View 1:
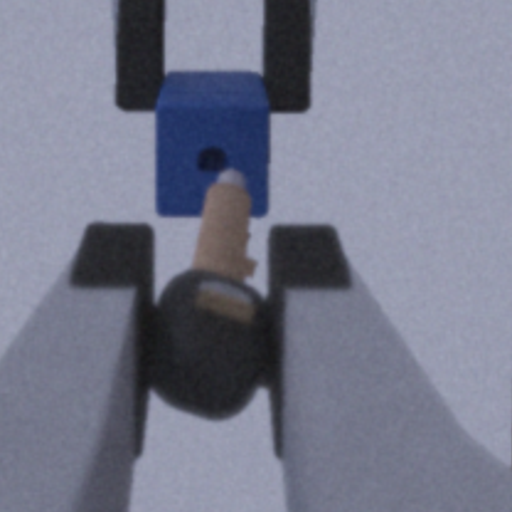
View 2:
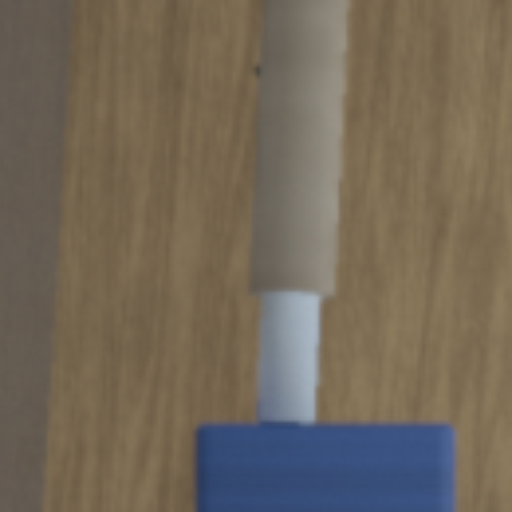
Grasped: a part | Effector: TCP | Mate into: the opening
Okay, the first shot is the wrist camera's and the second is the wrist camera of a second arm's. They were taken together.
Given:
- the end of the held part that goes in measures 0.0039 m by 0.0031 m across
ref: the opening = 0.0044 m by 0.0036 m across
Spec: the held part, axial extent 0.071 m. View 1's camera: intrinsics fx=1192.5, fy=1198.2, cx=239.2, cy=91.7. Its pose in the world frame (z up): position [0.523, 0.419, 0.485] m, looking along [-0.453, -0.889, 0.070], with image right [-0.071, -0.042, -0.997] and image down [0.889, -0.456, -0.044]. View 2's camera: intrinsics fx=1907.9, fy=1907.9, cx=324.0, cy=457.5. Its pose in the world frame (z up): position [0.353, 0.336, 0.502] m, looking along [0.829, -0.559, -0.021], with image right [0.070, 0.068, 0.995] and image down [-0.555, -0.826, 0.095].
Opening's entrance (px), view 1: (212, 162)
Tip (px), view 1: (231, 183)
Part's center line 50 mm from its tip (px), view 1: (214, 302)
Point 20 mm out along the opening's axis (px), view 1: (212, 197)
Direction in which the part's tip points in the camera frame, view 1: [0.03, -0.16, 0.99]
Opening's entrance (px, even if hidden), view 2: (324, 429)
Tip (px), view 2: (285, 423)
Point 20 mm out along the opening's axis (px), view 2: (324, 124)
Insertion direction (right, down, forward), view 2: [0.00, 1.00, -0.04]
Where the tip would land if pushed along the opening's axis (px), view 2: (285, 431)
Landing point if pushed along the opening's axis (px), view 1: (231, 182)
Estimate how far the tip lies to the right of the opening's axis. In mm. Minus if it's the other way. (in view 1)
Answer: +3
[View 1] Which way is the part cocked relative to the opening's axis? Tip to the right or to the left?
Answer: Right
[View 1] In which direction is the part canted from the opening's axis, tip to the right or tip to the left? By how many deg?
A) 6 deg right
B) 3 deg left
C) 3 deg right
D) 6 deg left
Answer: C
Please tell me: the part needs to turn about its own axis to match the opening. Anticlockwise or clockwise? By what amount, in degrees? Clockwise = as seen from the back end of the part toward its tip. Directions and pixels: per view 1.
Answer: Anticlockwise, 18 deg
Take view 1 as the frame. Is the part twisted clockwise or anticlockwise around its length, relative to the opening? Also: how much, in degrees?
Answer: Clockwise, 18 deg
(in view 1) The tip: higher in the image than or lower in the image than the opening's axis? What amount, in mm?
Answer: Lower, 3 mm
